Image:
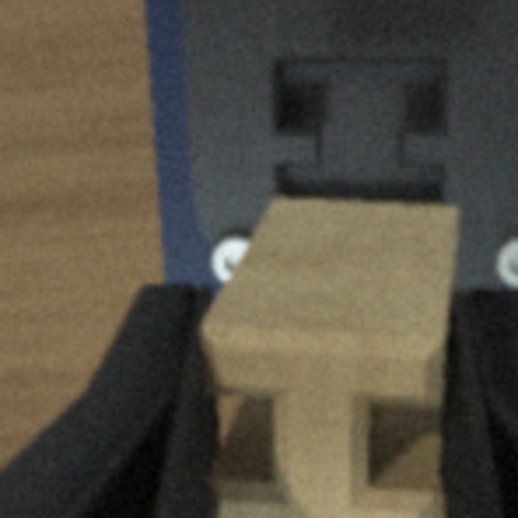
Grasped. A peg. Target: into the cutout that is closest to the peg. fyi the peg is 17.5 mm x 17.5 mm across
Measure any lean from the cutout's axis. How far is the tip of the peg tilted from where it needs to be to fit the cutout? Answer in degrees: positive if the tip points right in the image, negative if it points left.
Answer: +6.0°
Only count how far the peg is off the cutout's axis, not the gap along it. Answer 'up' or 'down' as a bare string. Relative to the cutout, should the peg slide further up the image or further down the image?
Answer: up
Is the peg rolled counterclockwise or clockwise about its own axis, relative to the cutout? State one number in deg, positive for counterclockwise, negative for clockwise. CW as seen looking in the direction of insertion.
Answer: -0.7
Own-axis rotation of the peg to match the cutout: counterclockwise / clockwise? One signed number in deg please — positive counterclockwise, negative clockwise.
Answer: +0.7
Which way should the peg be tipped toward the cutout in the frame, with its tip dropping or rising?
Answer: rising
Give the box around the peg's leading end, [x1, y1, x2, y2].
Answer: [289, 208, 444, 363]
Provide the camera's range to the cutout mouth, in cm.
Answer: 17.0 cm
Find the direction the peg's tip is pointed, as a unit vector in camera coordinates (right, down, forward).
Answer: [0.09, -0.50, 0.86]
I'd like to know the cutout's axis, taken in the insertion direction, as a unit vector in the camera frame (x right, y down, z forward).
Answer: [-0.01, -0.52, 0.85]
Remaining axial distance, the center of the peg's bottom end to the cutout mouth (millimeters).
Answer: Unclear when looking along the axis: about 30 to 48 mm. A side view would settle it.
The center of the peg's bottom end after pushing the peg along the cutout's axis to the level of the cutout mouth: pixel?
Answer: (359, 179)
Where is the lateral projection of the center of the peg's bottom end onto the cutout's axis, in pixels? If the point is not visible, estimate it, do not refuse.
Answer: (365, 251)
